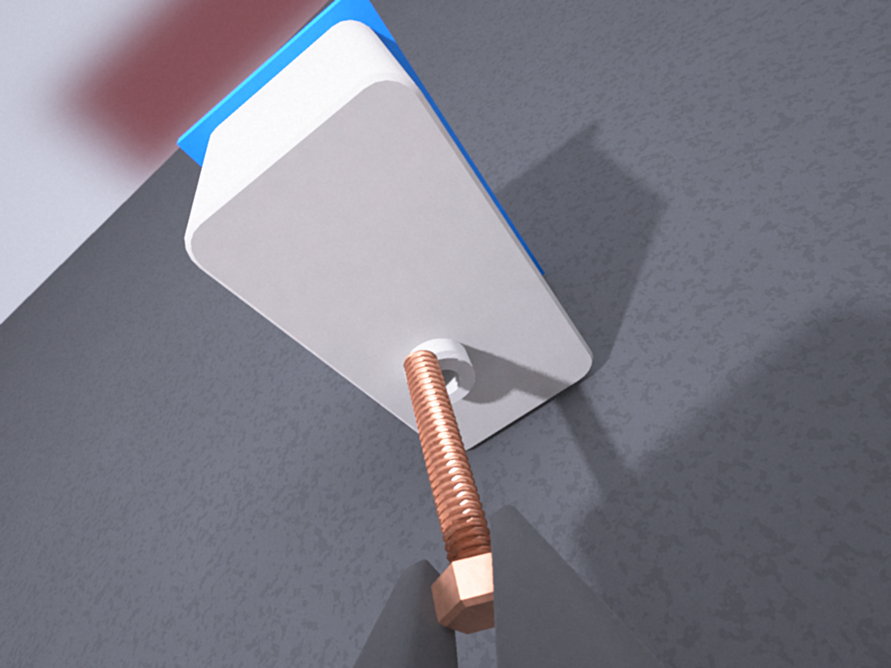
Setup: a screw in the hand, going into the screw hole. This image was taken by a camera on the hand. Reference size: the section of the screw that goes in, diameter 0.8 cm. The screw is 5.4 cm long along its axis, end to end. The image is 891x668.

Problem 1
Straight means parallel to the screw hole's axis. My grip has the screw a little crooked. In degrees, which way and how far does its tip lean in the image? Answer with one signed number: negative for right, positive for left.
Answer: -2°
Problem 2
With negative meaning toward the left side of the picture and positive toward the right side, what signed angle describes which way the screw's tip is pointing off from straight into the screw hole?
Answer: +2°
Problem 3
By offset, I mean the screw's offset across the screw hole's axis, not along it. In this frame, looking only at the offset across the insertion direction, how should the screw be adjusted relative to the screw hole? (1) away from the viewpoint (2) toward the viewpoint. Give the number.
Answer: 1
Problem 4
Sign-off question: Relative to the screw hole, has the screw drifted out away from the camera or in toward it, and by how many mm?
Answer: In toward the camera, 9.5 mm
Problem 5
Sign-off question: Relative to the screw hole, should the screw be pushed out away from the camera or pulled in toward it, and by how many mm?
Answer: Out away from the camera, 9.5 mm
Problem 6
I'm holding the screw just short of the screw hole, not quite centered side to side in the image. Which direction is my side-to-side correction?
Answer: Rightward.
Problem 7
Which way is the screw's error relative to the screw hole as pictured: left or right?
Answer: Left
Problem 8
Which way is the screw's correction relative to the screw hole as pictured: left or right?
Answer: Right
